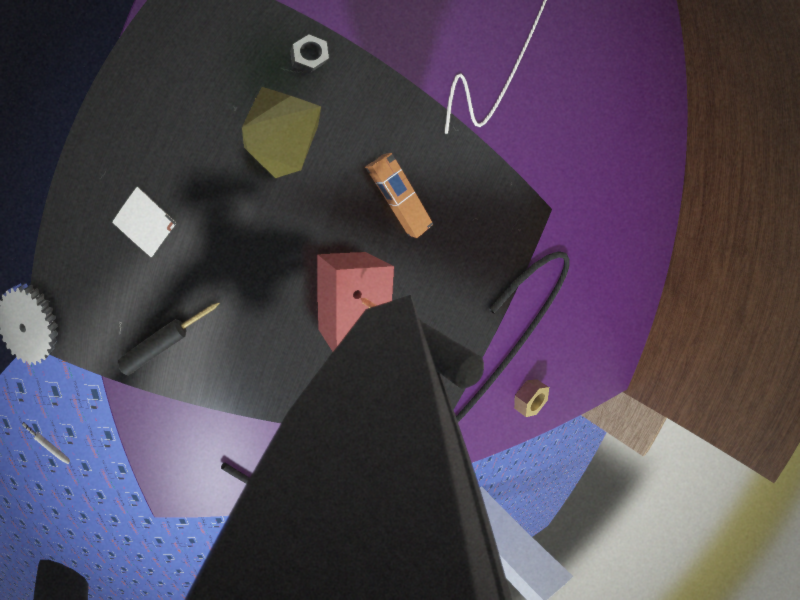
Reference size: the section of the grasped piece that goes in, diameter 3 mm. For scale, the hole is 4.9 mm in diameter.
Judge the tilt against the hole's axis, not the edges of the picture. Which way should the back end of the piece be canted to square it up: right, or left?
It should be canted left.
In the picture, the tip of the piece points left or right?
left
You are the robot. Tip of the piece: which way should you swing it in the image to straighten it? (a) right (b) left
a
